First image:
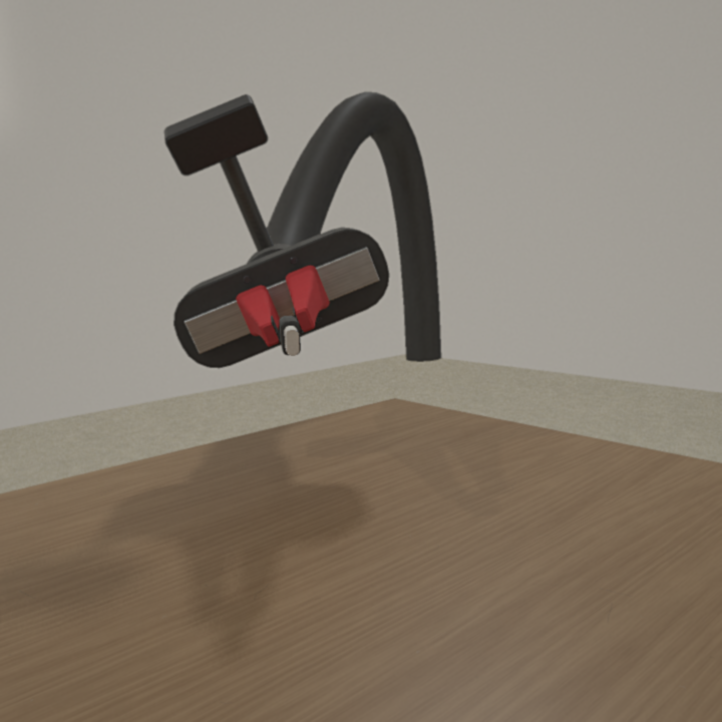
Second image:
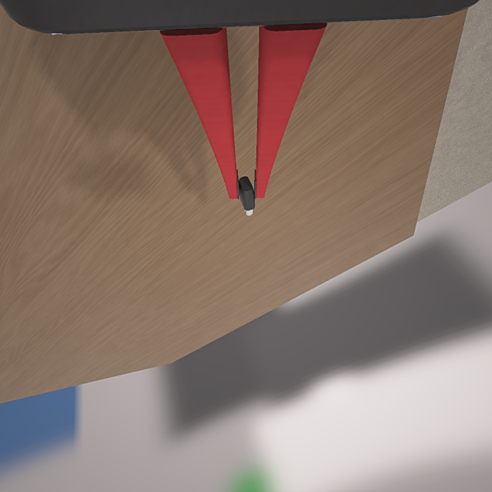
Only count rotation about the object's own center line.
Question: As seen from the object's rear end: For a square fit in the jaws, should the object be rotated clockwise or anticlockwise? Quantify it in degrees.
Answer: clockwise, 19°

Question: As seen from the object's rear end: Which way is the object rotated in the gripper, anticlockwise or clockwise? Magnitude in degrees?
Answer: anticlockwise, 19°

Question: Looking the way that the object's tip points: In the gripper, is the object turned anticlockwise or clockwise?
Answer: anticlockwise
